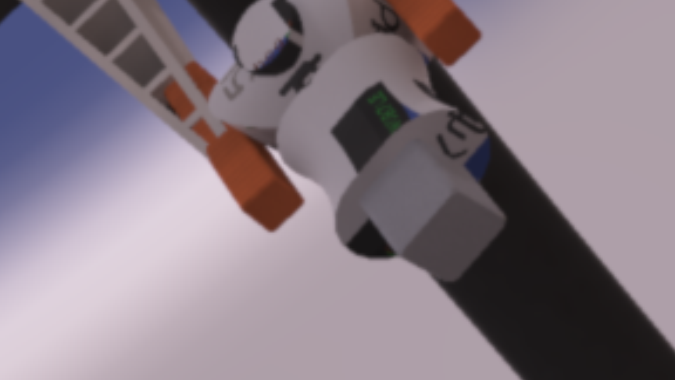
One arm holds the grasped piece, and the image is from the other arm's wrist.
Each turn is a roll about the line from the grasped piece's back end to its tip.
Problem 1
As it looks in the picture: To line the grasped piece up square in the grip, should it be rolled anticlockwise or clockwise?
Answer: Clockwise

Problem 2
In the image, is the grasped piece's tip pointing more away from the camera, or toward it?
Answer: Toward
